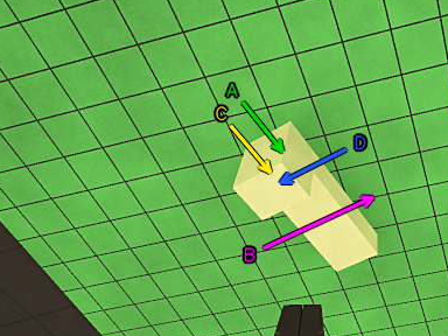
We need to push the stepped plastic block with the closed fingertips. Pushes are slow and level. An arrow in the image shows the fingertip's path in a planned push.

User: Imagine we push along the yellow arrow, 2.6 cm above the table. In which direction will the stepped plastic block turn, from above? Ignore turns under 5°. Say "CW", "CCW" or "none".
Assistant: none
